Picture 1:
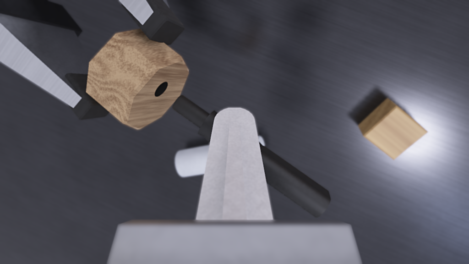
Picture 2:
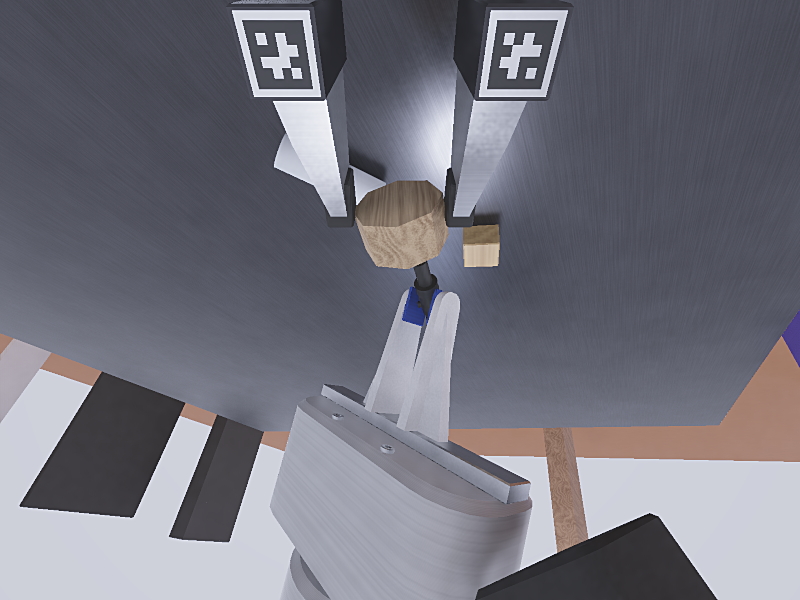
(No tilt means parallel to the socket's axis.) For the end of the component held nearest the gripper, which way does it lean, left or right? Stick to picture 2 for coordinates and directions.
right

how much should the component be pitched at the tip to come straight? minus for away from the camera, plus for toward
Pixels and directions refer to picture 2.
-5°

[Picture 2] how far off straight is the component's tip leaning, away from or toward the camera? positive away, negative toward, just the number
-5°

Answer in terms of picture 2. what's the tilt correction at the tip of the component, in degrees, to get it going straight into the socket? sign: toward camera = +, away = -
-5°
